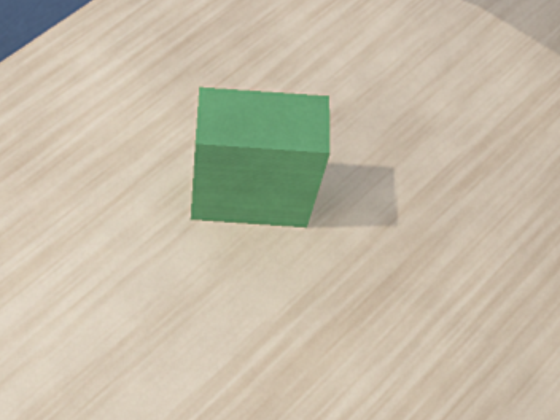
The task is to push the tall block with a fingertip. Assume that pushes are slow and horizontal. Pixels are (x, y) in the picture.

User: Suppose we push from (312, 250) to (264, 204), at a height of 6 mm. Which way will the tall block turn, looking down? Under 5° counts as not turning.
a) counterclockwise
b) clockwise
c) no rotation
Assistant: a
